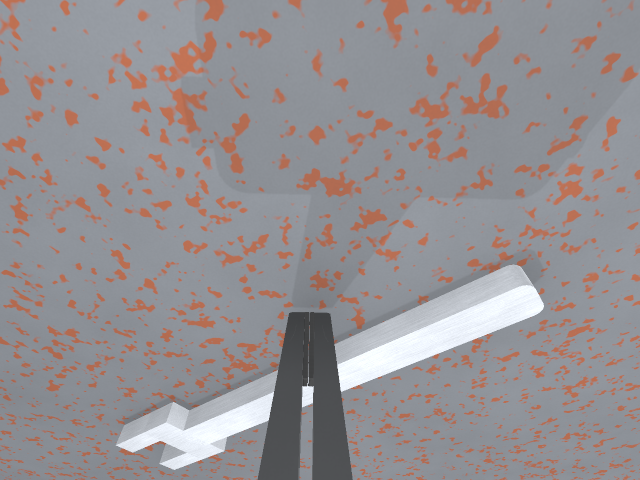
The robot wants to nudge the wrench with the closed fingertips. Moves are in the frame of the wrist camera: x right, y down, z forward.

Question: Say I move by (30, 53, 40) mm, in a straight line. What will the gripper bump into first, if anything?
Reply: The wrench

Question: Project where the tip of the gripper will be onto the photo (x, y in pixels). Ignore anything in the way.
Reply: (366, 396)

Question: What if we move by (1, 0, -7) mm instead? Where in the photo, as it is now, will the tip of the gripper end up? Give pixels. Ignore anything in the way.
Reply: (312, 318)
